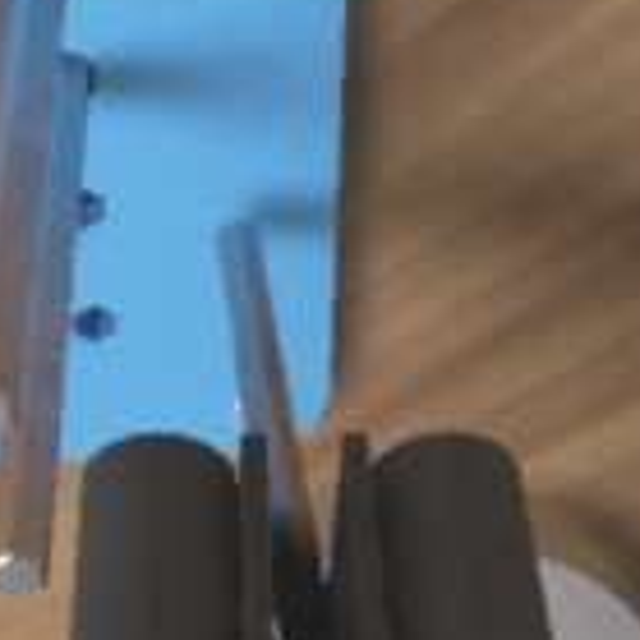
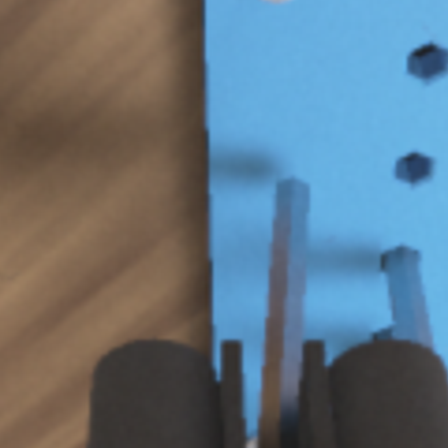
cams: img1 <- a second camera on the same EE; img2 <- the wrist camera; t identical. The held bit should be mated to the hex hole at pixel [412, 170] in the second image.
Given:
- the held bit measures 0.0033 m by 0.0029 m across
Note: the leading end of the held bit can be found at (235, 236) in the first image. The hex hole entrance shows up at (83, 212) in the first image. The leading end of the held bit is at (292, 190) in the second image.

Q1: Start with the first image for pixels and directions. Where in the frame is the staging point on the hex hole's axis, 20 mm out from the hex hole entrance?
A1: (66, 414)
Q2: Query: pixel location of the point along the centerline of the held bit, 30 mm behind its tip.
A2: (296, 579)
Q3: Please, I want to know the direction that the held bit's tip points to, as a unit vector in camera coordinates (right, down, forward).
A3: [-0.10, -0.76, 0.64]
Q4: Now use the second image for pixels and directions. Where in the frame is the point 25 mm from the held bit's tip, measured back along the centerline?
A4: (279, 409)
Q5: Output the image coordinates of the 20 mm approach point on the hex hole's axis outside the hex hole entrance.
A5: (445, 336)
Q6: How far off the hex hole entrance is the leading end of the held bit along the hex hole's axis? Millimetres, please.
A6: 2.7 mm
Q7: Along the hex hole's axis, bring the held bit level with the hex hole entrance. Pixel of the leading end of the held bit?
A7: (290, 170)
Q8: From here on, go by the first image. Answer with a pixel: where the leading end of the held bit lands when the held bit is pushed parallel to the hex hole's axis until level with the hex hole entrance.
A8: (235, 212)
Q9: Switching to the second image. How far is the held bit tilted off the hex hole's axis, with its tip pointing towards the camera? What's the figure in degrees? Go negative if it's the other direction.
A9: -2
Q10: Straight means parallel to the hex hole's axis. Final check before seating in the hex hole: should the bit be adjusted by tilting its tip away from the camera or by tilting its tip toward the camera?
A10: It should be adjusted by tilting its tip 2° toward the camera.
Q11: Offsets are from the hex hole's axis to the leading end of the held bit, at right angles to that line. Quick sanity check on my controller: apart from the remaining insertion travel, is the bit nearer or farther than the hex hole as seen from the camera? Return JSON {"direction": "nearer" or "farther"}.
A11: {"direction": "nearer"}
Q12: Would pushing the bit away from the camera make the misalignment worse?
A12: No
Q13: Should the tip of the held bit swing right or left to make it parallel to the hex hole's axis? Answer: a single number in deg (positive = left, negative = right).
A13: +5
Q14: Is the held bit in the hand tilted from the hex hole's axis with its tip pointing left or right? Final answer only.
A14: Right
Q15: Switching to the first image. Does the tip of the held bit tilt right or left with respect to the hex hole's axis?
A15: Left
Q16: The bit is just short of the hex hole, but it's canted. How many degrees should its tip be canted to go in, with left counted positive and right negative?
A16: -6°
